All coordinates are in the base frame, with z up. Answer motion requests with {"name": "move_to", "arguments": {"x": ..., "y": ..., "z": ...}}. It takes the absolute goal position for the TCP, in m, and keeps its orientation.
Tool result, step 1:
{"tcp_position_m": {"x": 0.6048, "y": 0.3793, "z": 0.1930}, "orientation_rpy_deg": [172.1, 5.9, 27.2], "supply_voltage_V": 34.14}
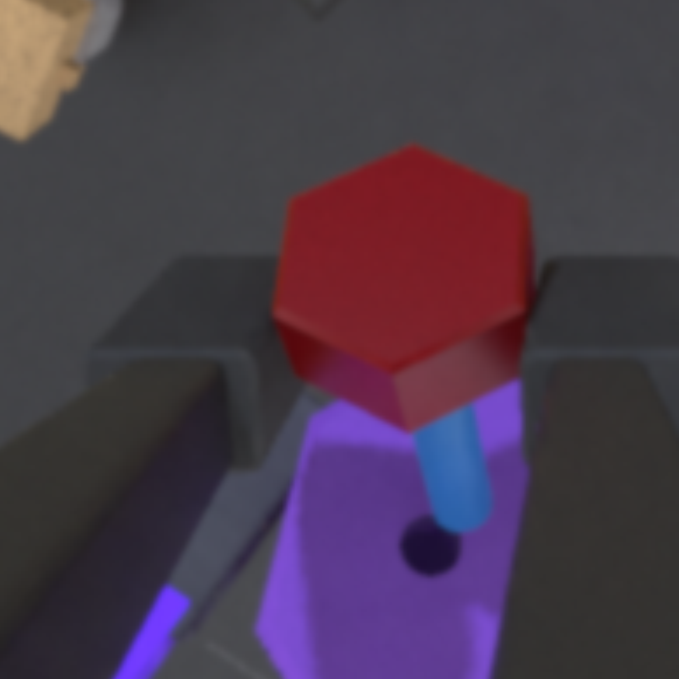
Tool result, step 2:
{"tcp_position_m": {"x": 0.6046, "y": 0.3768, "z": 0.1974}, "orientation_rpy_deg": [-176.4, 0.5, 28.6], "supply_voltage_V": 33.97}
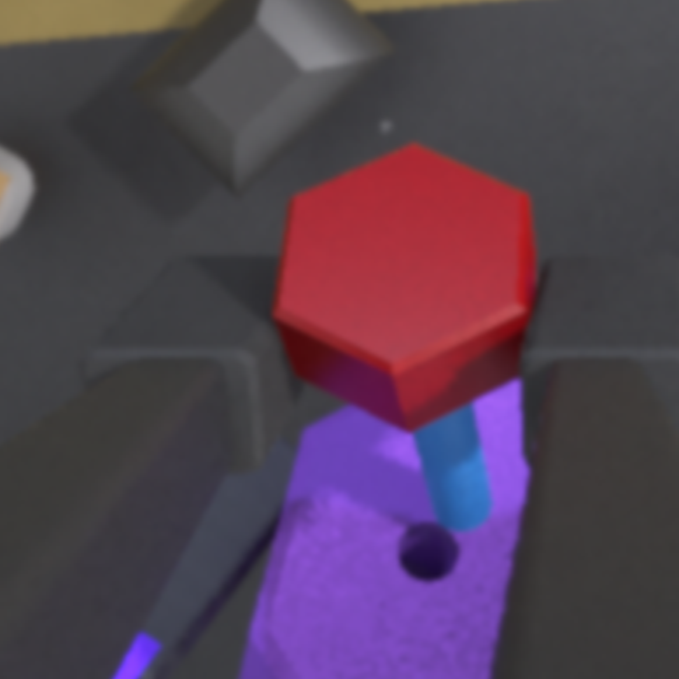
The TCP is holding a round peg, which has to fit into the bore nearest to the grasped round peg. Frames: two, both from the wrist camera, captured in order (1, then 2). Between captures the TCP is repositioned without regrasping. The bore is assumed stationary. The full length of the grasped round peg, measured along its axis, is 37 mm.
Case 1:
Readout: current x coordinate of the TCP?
0.6046
